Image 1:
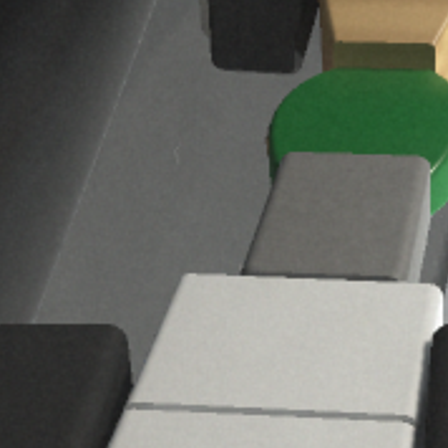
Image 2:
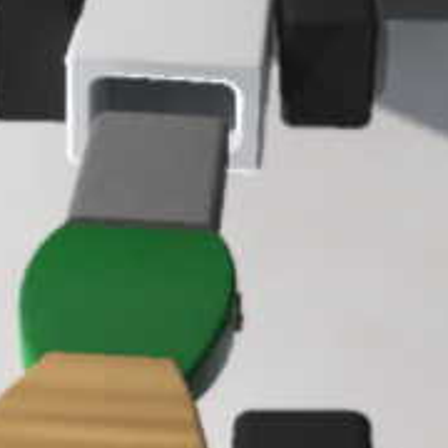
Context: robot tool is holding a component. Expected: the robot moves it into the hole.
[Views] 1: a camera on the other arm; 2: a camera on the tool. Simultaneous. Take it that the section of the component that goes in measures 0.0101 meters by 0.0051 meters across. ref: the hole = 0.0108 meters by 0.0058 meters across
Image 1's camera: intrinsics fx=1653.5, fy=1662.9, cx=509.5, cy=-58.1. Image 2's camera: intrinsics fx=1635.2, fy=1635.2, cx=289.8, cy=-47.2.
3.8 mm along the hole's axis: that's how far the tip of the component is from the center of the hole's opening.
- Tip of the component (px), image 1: (323, 308)
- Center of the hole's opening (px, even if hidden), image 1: (314, 347)
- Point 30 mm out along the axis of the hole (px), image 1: (386, 92)
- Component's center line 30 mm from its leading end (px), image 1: (389, 68)
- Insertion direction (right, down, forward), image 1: [-0.07, 0.40, -0.91]
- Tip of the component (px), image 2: (161, 142)
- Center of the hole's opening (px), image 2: (164, 114)
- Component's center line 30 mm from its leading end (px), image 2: (106, 427)
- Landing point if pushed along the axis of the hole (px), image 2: (166, 115)
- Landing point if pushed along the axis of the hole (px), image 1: (312, 348)

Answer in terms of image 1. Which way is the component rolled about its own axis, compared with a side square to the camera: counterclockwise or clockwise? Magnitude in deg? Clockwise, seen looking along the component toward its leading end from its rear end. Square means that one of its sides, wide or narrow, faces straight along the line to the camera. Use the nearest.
Clockwise, 15 deg

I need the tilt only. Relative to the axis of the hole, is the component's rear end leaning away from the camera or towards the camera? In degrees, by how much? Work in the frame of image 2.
0 deg

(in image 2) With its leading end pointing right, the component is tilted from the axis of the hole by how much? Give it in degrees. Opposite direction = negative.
0
